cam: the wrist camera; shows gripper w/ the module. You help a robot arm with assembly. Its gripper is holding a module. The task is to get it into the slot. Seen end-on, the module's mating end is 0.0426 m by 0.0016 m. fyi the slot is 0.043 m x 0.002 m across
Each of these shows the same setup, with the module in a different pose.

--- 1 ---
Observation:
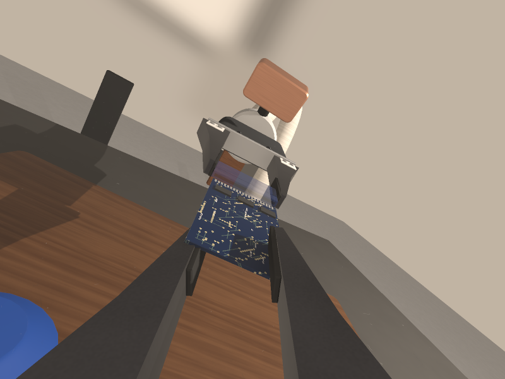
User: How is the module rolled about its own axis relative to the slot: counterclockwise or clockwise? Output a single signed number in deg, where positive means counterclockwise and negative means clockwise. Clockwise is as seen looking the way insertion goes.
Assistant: 0

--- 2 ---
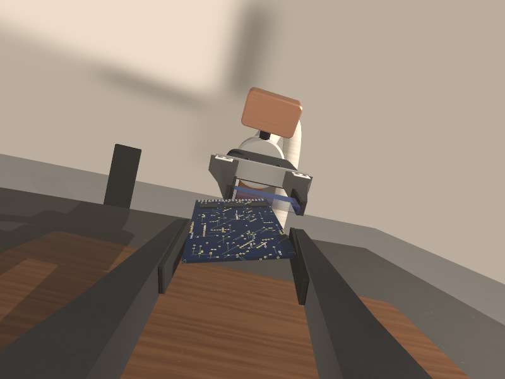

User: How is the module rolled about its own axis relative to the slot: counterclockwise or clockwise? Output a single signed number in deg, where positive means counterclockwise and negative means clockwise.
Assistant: 12

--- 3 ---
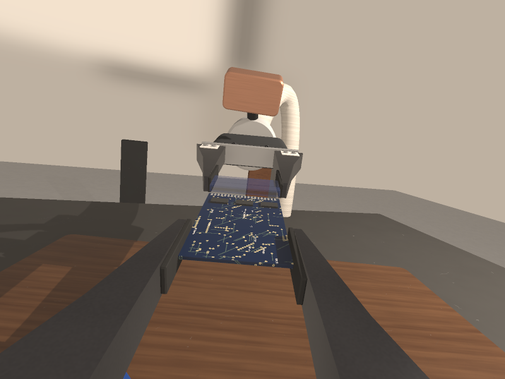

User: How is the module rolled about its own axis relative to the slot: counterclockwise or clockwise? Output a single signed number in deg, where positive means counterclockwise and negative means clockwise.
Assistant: 0

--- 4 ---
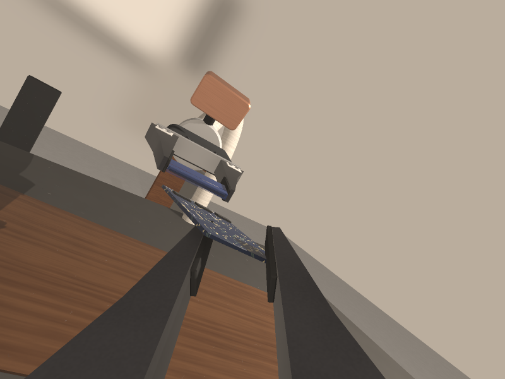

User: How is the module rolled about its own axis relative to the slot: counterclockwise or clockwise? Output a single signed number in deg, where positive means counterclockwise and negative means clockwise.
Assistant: -6

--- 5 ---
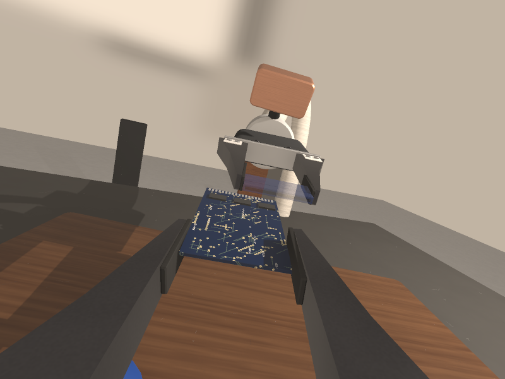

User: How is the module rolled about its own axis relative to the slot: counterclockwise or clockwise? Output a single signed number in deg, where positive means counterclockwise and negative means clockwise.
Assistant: 0

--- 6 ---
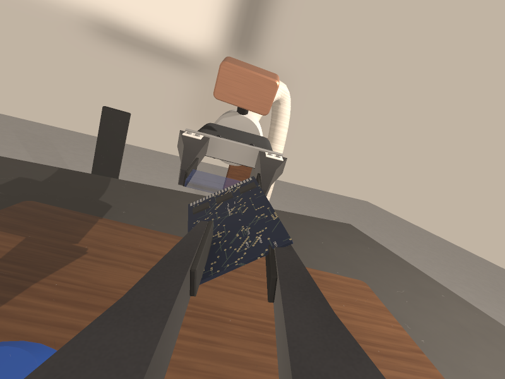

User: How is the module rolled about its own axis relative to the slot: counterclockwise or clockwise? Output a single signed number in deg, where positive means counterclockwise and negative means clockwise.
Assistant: 36

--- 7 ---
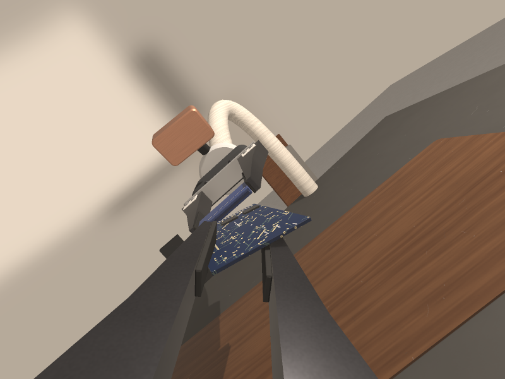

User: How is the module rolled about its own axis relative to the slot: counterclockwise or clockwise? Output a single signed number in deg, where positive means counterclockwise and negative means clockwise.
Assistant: -19

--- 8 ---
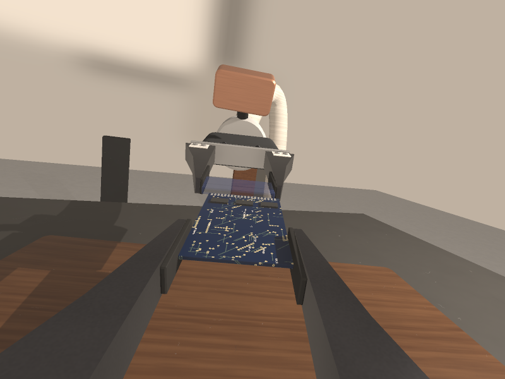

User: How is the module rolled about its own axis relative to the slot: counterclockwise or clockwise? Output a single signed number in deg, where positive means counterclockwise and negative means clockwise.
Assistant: 2
